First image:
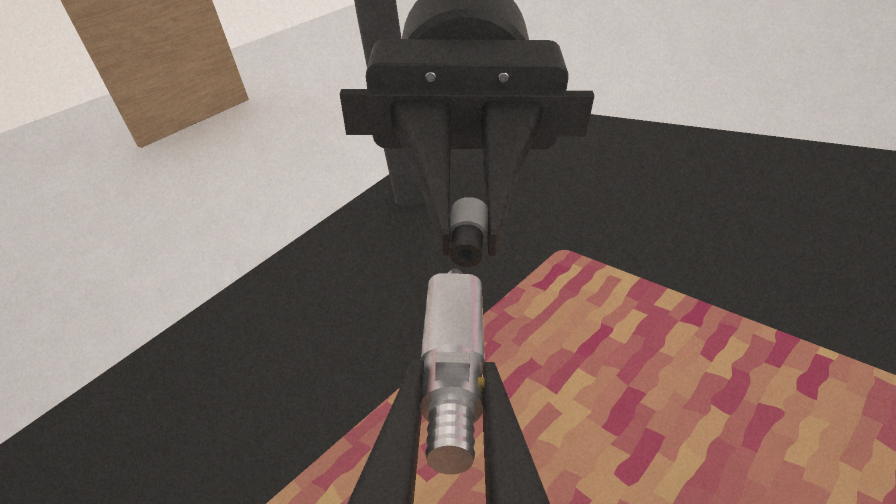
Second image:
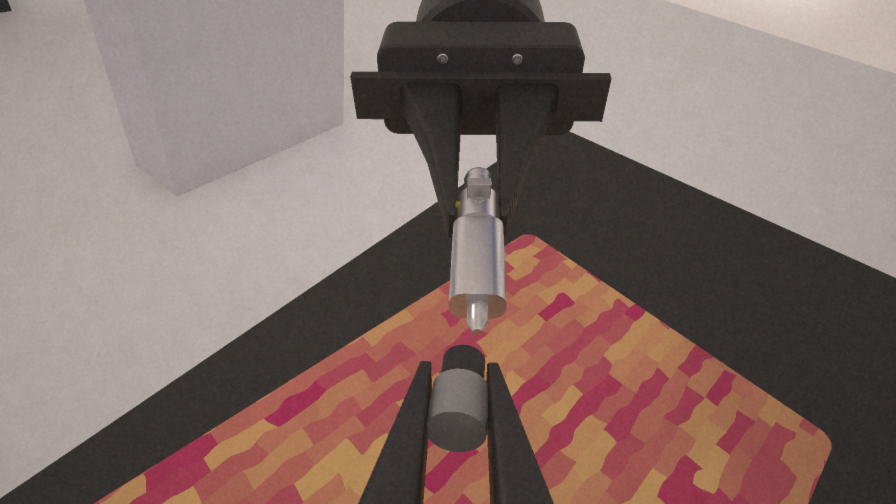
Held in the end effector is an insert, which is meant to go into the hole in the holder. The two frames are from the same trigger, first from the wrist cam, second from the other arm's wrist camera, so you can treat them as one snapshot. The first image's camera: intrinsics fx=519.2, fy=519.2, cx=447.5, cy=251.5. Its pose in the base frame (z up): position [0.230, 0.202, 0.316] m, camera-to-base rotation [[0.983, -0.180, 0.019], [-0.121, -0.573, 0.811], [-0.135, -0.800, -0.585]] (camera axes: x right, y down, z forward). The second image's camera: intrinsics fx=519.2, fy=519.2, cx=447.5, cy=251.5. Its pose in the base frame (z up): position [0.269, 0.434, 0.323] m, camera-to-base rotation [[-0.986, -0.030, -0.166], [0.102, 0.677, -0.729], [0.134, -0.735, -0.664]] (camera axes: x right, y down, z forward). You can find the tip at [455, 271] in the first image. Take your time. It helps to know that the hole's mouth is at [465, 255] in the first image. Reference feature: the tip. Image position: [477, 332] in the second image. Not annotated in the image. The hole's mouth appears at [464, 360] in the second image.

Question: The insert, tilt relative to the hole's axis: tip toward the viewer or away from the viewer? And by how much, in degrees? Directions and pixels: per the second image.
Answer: 12° away

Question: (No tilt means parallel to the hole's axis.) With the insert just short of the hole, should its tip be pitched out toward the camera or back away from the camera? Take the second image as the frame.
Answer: Out toward the camera

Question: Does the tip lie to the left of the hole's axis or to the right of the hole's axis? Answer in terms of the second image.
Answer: right

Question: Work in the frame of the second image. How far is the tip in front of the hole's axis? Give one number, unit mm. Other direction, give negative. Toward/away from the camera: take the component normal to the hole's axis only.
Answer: 2.2

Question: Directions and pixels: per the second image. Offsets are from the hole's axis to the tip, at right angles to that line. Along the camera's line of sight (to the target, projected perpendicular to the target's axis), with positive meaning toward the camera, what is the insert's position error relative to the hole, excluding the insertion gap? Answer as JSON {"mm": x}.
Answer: {"mm": 2.2}
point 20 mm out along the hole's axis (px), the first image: [461, 299]
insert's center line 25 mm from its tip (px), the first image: [454, 319]
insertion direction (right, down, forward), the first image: [0.09, -0.71, 0.70]
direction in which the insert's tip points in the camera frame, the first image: [0.03, -0.54, 0.84]
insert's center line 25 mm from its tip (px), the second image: [477, 268]
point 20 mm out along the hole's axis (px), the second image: [469, 314]
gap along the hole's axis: 9.8 mm
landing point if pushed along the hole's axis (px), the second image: [475, 355]
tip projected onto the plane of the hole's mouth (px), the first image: [457, 251]

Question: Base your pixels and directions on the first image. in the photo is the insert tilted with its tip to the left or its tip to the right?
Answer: left
